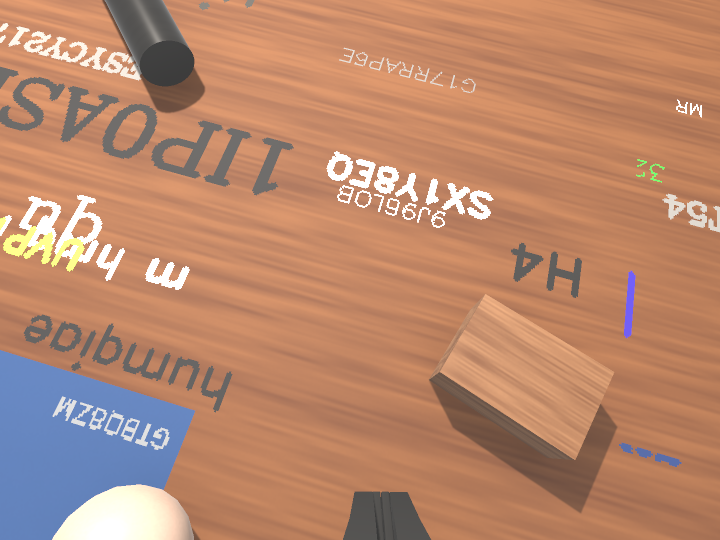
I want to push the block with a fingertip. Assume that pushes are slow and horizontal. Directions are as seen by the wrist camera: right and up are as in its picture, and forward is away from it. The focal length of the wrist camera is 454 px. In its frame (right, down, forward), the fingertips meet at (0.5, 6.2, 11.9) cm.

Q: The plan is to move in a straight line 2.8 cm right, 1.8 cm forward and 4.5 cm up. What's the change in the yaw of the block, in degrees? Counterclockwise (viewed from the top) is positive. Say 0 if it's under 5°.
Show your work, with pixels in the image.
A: The push goes from (379, 506) to (469, 326).
In the image, it goes mostly up.
The center of mass is at (516, 376).
The push's line passes left of the center of mass.
Pushing up, left of the center of mass, turns it clockwise.
Answer: -47

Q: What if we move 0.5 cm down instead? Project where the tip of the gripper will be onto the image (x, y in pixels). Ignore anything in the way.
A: (379, 527)
